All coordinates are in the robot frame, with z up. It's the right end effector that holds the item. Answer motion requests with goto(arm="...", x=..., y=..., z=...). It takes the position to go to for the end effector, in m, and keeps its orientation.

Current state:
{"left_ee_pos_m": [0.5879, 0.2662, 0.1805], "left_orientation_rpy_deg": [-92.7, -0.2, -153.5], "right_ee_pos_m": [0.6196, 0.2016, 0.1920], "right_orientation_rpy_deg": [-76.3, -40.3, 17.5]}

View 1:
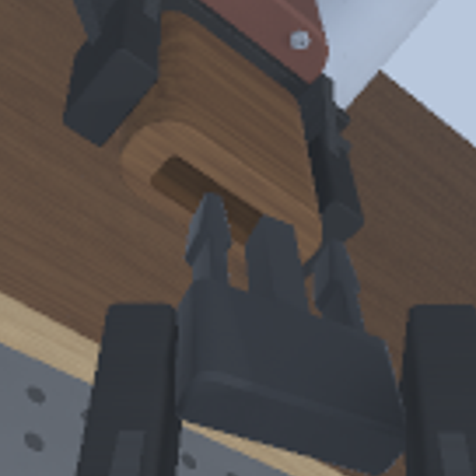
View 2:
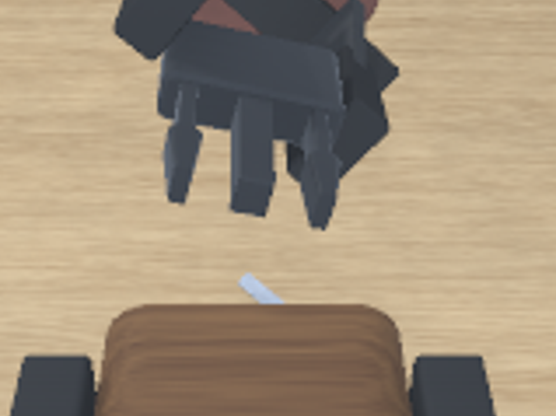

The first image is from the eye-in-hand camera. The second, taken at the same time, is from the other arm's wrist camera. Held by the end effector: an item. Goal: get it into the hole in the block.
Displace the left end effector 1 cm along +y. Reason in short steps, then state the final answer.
Now at [0.5879, 0.2662, 0.1805]
Move by [0.0000, 0.0100, 0.0000]
x: 0.5879 + 0.0000 = 0.5879
y: 0.2662 + 0.0100 = 0.2762
z: 0.1805 + 0.0000 = 0.1805
=> goto(arm="left", x=0.5879, y=0.2762, z=0.1805)
